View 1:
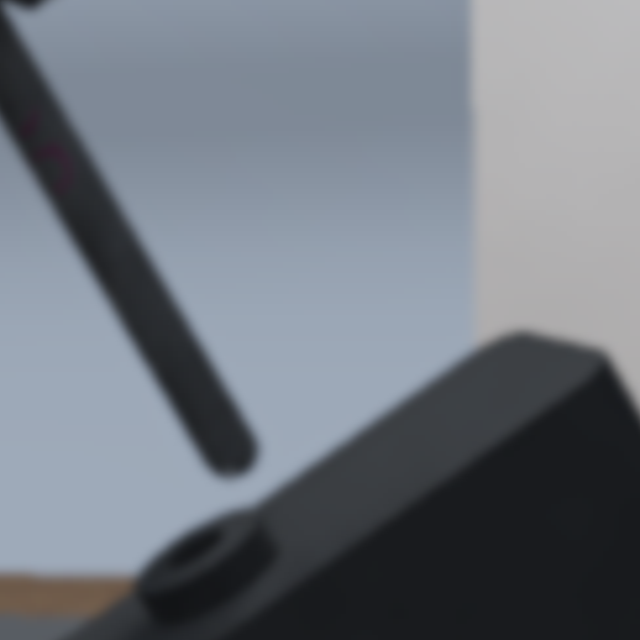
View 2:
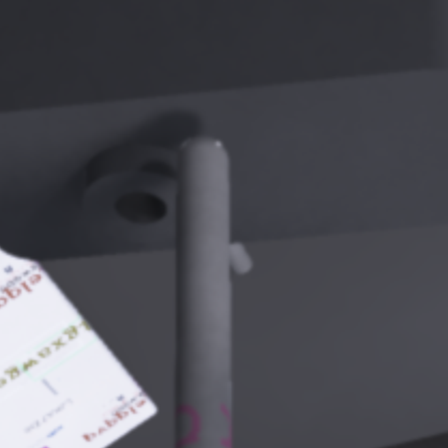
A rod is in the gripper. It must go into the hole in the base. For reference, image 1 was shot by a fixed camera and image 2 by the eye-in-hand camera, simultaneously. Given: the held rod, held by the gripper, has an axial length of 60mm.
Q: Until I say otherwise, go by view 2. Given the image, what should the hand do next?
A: Move the rod 5.3 mm to the left and 10.3 mm away from the viewer. Then slide it straight in.
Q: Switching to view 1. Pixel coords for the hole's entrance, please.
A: x=195, y=549
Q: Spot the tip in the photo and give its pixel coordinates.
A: x=244, y=473
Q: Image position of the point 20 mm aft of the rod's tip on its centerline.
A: x=113, y=253
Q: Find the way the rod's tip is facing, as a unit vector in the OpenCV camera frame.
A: [0.53, 0.78, 0.33]
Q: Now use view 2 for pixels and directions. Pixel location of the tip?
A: x=202, y=141
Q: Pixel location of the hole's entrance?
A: x=141, y=208
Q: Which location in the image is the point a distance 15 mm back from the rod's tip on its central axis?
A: x=202, y=290
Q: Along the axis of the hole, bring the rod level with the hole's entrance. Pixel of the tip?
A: x=202, y=140
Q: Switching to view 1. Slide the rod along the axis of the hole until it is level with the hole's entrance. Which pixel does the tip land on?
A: x=245, y=475
